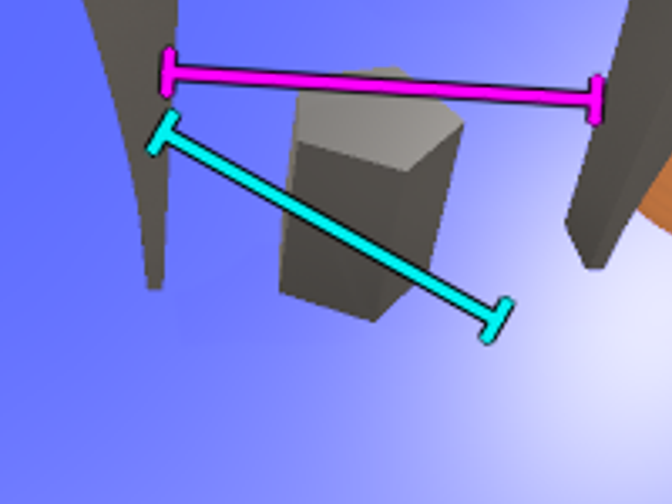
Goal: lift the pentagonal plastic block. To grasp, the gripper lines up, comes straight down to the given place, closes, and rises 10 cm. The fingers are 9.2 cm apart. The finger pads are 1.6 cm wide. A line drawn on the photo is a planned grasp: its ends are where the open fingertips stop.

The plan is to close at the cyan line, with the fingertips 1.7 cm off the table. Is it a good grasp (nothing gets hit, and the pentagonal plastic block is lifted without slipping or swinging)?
Yes.
